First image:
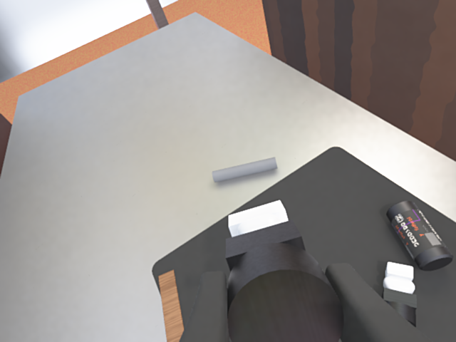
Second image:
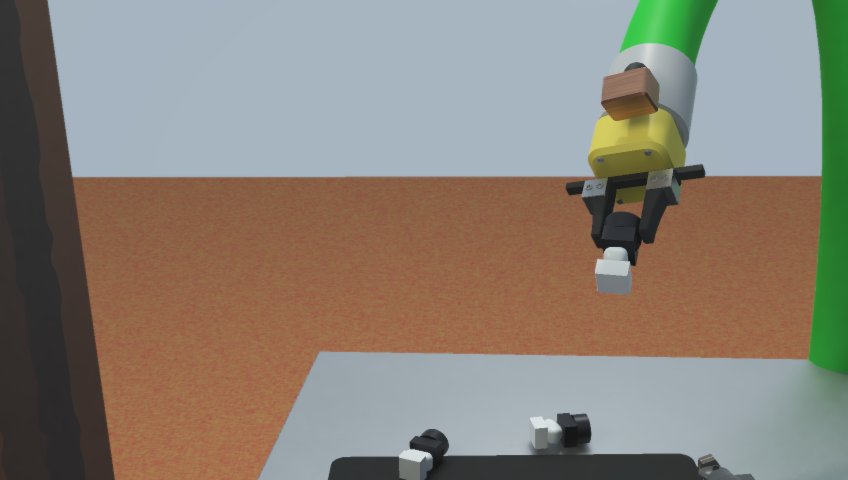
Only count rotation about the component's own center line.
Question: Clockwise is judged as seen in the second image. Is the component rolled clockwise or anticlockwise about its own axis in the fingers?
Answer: clockwise
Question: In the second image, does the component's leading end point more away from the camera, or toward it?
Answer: toward
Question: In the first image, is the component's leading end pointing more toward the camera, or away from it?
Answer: away
